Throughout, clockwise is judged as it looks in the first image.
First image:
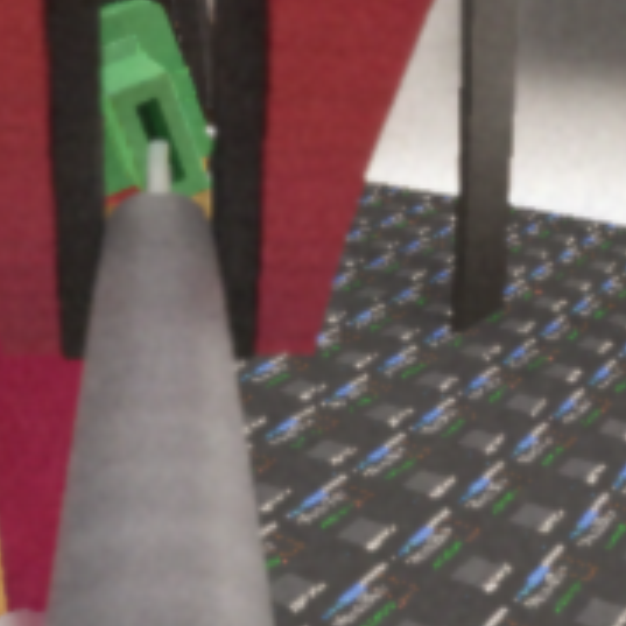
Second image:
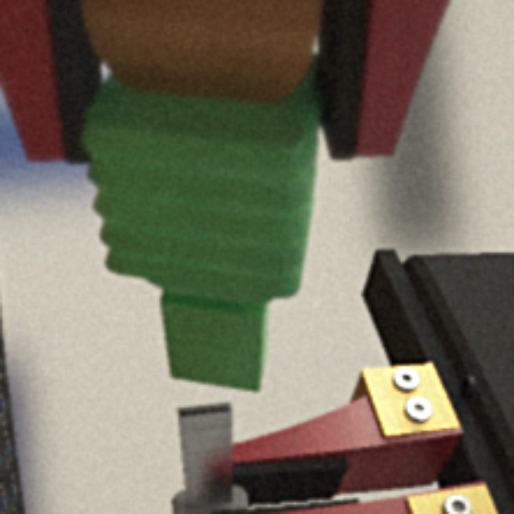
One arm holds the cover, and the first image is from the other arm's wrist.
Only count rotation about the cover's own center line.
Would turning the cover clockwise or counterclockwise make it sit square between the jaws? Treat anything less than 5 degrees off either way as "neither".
clockwise
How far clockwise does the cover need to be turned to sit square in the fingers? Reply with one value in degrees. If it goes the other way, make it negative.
13
